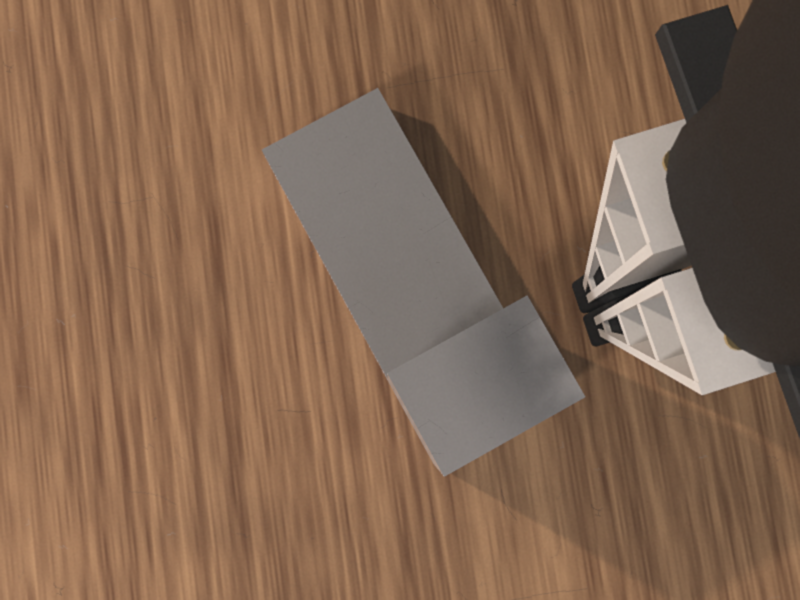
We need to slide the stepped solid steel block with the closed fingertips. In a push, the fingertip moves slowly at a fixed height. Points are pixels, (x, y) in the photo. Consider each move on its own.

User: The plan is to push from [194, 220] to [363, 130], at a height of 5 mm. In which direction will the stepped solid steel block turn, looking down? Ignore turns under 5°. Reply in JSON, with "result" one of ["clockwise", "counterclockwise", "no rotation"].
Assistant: {"result": "clockwise"}

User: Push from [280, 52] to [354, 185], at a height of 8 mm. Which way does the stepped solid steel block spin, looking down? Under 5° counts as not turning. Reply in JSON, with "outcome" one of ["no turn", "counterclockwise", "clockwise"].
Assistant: {"outcome": "no turn"}

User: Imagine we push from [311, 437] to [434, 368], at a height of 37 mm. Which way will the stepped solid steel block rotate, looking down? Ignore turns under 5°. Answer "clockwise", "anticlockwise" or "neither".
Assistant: anticlockwise

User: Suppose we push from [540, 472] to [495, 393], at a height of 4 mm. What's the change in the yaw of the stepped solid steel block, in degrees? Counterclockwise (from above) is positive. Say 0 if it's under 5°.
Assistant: 0

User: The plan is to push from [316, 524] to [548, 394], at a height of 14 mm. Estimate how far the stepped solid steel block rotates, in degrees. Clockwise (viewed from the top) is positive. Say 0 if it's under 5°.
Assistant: -47

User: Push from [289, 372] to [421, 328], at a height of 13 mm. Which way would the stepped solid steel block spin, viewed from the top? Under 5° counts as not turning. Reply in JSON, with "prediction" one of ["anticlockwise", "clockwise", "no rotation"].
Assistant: {"prediction": "no rotation"}
